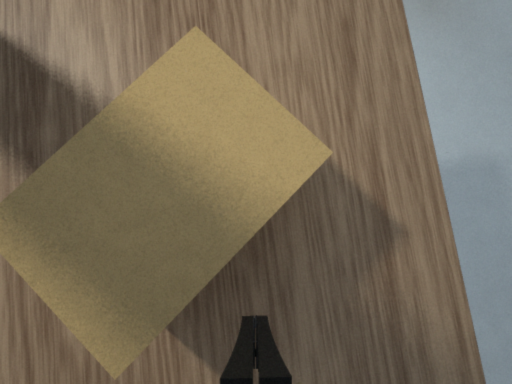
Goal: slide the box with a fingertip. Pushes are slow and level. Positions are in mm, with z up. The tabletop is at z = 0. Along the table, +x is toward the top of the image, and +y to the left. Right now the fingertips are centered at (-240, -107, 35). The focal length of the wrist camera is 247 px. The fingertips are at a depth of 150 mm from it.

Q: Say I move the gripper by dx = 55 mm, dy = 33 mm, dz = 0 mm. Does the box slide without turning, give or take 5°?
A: Yes.

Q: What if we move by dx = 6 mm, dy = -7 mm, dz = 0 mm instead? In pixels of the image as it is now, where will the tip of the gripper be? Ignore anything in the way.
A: (267, 317)

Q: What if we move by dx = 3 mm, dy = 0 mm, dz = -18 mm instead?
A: (254, 310)
